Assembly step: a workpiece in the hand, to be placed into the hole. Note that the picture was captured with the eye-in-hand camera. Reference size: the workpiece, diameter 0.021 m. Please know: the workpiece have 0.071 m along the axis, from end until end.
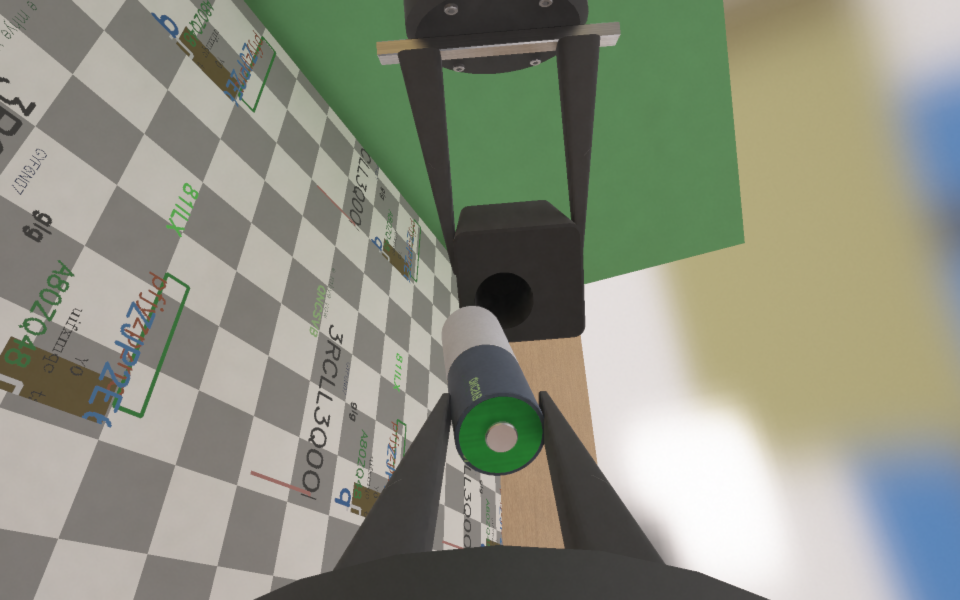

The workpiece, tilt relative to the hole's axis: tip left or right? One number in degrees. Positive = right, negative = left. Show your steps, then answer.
Tip at [471, 334]
50 mm back along its center line: [489, 396]
If it were straight, that would be at [469, 400]
The difference has a component of 20.3 px right
At about 3.85 px/mm, that's 20.3 / 3.85 = 5.3 mm
Its back end leans asin(5.3 / 50) = 6° that way, so its tip points left
=> -6
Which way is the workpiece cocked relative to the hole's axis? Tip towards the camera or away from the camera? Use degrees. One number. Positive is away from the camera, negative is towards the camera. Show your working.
If it were straight, the workpiece would be seen about 20° from end-on
It's seen about 20° from end-on
Its back end leans 20 - 20 = 0°
=> 0
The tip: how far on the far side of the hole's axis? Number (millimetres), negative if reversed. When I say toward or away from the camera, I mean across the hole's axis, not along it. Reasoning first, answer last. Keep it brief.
Tip at [471, 334], hole at [504, 301]
Gap along the axis ≈ 11.8 mm
Pushed straight in, it lands at [471, 323]
Its miss has a component of 20.6 px away from the camera
Scale that way ≈ 2.59 px/mm
Offset = 20.6 / 2.59 = 8.0 mm
=> 8.0
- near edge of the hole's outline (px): [502, 272]
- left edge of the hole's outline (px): [474, 302]
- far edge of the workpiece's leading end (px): [473, 362]
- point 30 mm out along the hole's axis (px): [508, 328]
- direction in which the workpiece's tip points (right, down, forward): [-0.12, -0.25, 0.96]
